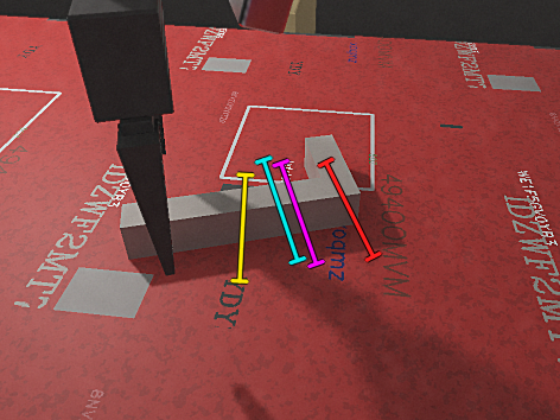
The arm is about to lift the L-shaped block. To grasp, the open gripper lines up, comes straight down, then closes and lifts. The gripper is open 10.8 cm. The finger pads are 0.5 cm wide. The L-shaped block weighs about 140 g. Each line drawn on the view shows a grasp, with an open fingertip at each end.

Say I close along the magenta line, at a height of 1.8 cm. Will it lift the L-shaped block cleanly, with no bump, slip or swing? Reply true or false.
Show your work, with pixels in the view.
Open fingertips: (280, 163) and (316, 263)
Way in: clear.
The fingers overlap it by 1.2 cm from their tips.
Width at the pads: 2.2 cm
Once gripped, the pads press on it head-on.
Weight: about 140 g
Center of mass: (266, 202), 2.2 cm horizontally from the middle of where it's gripped
The pads can hold that.
Answer: true
